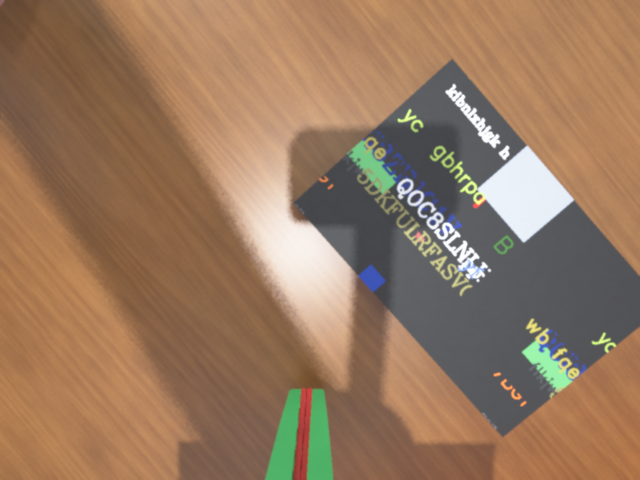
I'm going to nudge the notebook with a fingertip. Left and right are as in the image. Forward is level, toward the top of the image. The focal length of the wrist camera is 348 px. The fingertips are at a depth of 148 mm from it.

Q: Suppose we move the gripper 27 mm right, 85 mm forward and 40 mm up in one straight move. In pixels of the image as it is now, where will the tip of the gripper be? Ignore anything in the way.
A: (388, 182)

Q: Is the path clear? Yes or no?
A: Yes

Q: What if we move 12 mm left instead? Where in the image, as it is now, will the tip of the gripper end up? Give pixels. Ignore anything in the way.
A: (278, 393)

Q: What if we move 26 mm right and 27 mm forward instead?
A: (369, 332)
